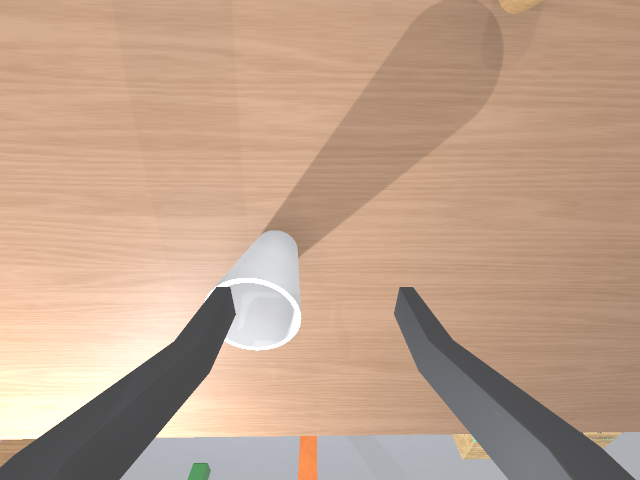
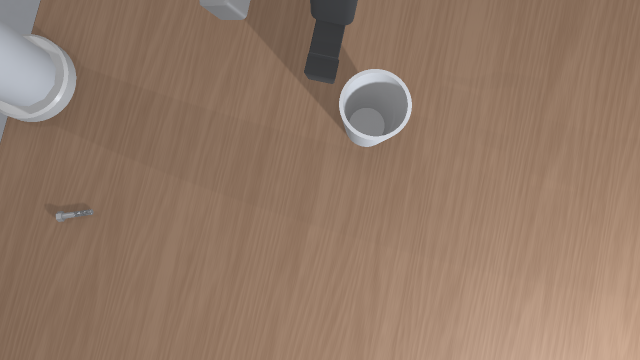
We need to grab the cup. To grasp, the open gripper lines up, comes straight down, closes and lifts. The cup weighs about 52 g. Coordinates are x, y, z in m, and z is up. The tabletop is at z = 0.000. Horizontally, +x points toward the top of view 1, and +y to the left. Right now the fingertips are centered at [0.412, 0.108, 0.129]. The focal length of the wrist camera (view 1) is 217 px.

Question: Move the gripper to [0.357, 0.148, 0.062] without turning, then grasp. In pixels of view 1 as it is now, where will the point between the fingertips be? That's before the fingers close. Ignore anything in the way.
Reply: [265, 297]

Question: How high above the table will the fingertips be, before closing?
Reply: 0.062 m

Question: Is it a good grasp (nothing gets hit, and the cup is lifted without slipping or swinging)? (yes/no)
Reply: yes
